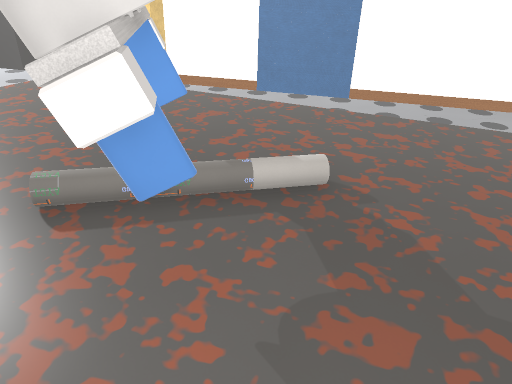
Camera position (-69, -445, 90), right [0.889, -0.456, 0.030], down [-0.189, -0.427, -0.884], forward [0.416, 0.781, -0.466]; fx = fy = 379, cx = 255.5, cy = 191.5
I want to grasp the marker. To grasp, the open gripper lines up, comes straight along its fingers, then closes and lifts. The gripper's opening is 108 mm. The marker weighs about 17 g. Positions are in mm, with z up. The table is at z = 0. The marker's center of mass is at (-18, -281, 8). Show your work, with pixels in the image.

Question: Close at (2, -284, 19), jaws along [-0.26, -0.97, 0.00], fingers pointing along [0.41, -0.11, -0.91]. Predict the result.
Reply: Open fingertips: (217, 120) and (252, 206)
Their height above the table: 19 mm
Way in: clear.
The fingers overlap it by 1 mm from their tips.
They meet a corner or a slope.
That's too steep for friction to hold.
Answer: It slips out as the fingers close.
